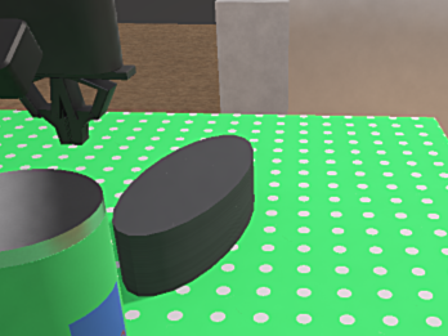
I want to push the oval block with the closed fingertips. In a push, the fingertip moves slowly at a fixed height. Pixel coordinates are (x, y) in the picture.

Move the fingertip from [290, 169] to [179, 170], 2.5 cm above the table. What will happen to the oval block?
It slides, and turns counterclockwise by about 45° (seen from above).
